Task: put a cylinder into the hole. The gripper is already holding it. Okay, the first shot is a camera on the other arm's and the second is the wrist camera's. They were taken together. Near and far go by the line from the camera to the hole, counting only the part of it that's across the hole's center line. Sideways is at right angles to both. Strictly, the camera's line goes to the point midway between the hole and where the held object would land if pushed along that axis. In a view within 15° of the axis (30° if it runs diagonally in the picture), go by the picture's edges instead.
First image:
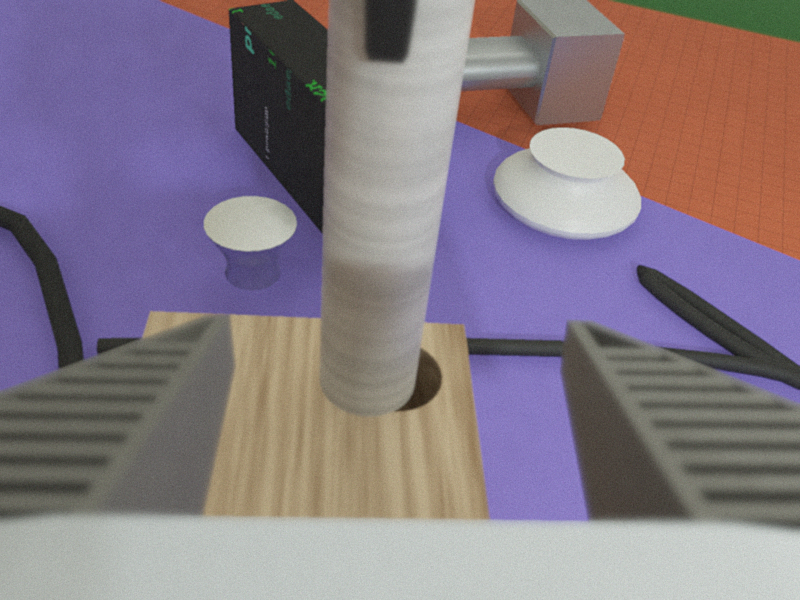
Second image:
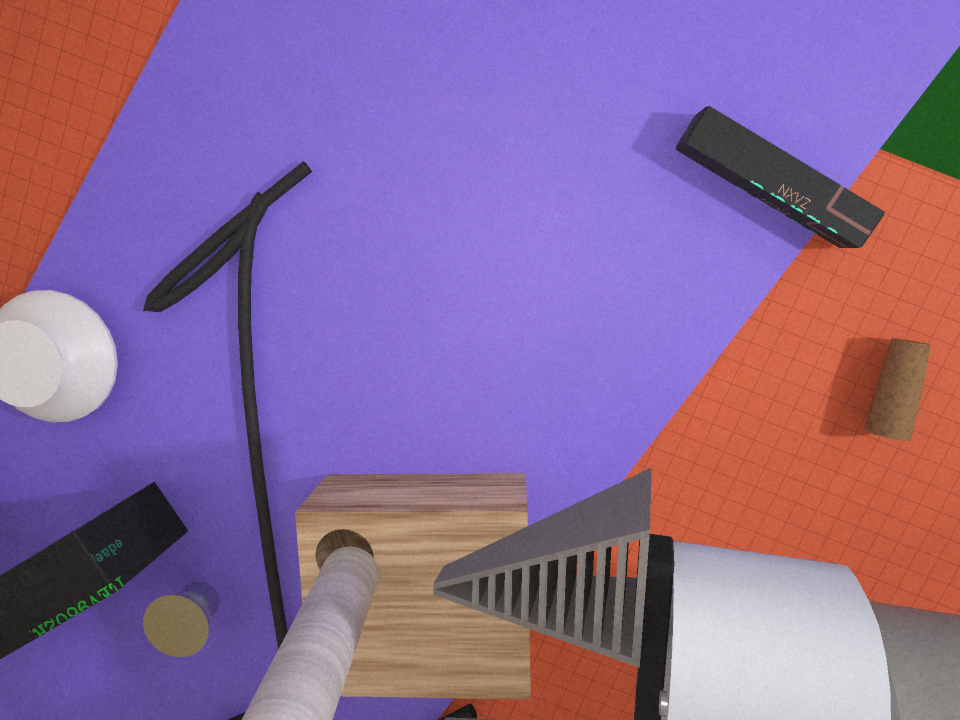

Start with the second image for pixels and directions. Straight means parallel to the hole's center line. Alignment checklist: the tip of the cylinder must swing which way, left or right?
right
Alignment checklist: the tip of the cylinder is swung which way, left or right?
left
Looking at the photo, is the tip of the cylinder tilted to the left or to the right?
To the left.
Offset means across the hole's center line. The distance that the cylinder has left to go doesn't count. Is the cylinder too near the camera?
No
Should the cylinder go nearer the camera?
Yes
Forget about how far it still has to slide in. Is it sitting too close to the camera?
No
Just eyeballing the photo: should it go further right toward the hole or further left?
It should go further left.
